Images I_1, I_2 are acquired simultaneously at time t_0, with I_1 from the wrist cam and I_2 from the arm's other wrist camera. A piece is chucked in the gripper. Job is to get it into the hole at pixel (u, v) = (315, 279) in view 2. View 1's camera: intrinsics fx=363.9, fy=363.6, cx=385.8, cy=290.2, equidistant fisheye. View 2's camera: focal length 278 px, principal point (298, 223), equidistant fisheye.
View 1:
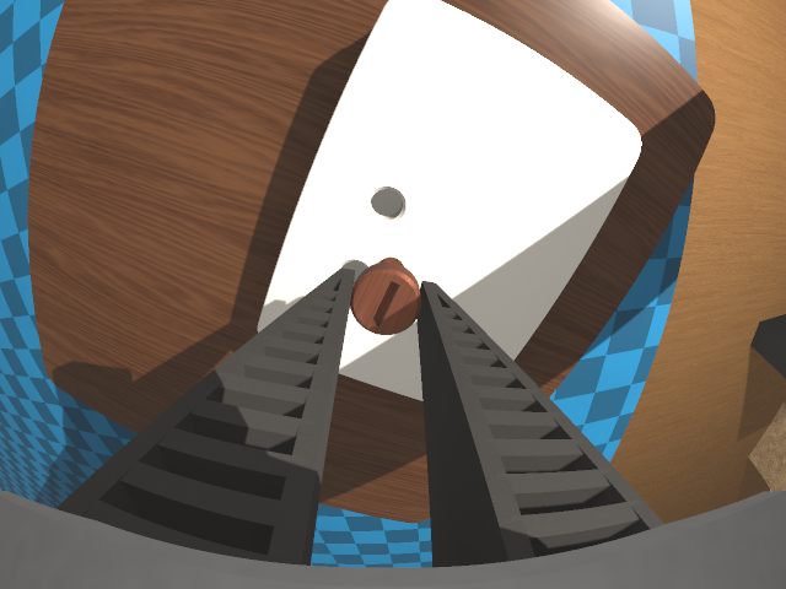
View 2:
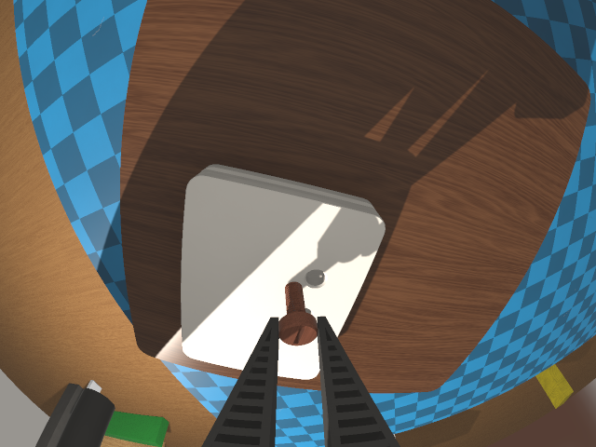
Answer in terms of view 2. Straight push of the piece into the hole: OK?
No. Tilt the piece's rear end 4 deg left and 7 deg to the near side, pivoting on its tip. Move the piece 12.6 mm right and 4.4 mm to the near side. Then push it straight in.
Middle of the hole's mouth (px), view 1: (353, 276)
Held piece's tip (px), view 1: (390, 270)
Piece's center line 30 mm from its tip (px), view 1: (385, 299)
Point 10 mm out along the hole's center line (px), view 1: (351, 289)
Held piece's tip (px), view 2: (293, 287)
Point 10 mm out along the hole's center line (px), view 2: (316, 290)
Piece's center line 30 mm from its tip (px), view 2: (298, 330)
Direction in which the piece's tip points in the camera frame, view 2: [-0.09, -0.52, 0.85]
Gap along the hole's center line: 0.8 mm
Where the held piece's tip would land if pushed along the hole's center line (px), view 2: (293, 286)
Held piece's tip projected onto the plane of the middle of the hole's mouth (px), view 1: (390, 269)
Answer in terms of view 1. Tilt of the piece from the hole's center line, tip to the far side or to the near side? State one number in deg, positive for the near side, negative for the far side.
-8
